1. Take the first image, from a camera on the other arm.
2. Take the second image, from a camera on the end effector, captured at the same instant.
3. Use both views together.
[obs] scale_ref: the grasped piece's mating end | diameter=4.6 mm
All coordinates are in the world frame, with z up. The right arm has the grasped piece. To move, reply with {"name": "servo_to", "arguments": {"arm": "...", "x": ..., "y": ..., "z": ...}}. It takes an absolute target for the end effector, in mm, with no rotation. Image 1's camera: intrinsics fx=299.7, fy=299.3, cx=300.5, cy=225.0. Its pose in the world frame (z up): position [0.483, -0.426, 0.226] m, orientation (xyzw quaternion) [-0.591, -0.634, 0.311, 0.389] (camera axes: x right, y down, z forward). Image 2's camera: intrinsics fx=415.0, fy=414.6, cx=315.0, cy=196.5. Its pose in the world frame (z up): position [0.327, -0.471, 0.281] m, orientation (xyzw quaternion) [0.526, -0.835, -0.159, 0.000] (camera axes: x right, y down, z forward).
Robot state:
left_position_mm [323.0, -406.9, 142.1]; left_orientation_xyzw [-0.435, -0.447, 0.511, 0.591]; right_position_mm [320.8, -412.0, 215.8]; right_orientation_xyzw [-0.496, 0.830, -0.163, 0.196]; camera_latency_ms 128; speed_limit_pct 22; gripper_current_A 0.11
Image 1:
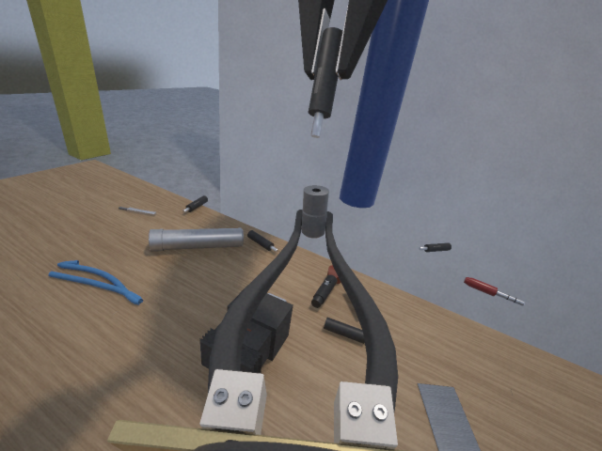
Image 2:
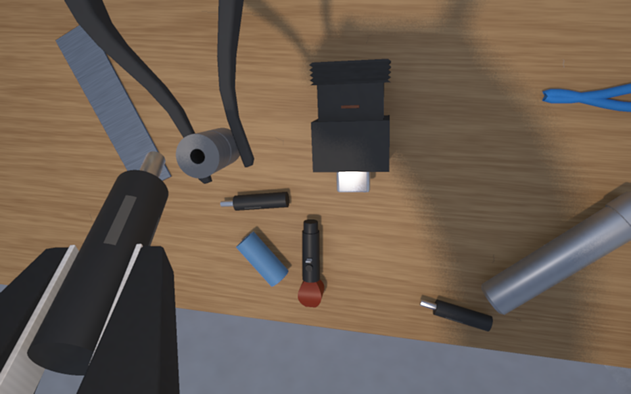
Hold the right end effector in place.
{"name": "servo_to", "arguments": {"arm": "right", "x": 320.8, "y": -412.0, "z": 215.8}}
